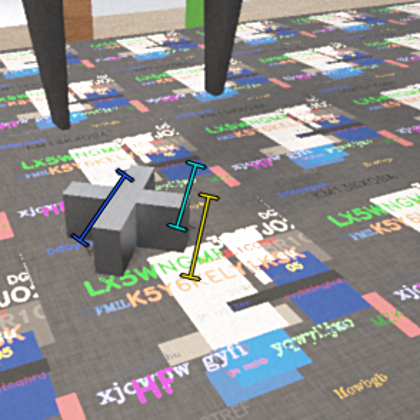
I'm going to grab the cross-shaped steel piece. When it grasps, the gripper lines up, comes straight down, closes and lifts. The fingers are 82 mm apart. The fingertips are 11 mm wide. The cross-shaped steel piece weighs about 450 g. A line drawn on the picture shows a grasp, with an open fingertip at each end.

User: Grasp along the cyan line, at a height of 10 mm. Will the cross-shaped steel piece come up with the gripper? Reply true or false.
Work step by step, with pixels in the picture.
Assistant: Open fingertips: (176, 227) and (195, 164)
Way in: a finger hits the cross-shaped steel piece at (184, 198).
Answer: false
